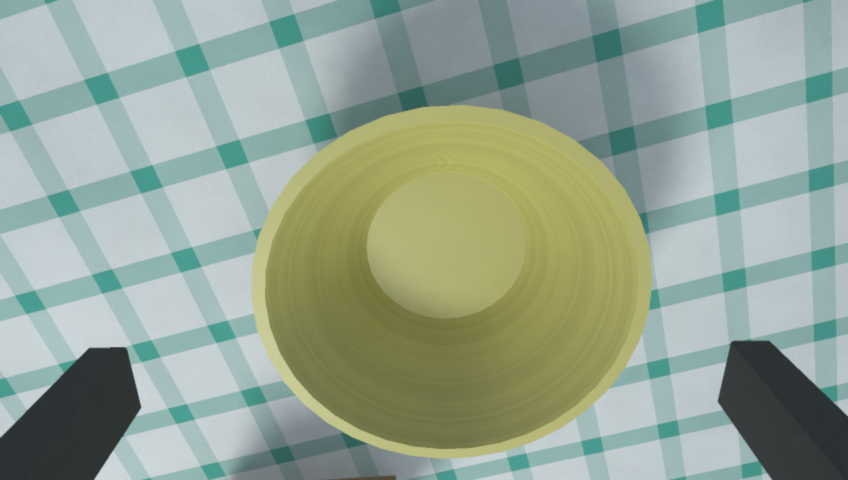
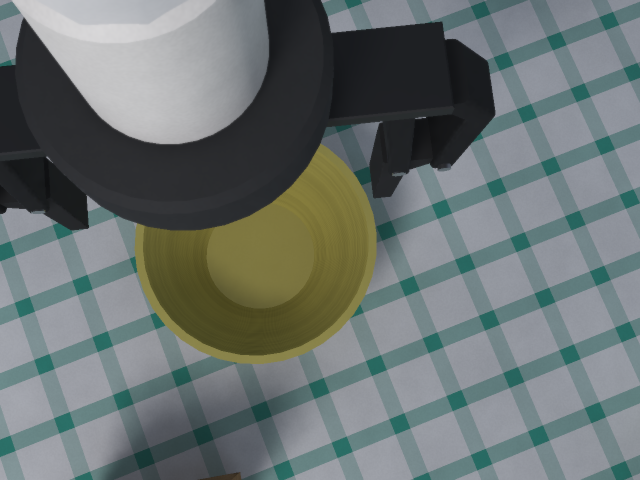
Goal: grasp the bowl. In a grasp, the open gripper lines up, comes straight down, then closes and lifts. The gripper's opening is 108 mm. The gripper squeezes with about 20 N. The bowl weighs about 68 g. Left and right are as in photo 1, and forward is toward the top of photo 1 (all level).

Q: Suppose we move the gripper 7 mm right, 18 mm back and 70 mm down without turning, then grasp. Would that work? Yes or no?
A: Yes

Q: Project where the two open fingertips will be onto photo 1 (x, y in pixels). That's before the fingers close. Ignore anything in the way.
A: [270, 284] and [628, 280]

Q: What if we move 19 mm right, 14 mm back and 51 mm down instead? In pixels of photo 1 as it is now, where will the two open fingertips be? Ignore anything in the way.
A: [297, 306] and [698, 302]
